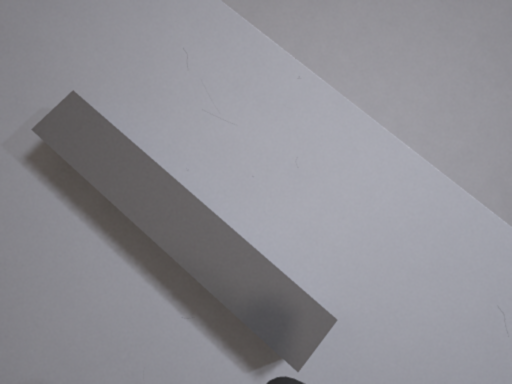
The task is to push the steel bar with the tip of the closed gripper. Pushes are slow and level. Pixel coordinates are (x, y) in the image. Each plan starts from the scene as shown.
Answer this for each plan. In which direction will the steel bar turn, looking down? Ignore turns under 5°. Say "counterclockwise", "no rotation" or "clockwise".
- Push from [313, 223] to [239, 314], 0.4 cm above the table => clockwise
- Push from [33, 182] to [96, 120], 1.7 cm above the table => clockwise
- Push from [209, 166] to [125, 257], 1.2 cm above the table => counterclockwise
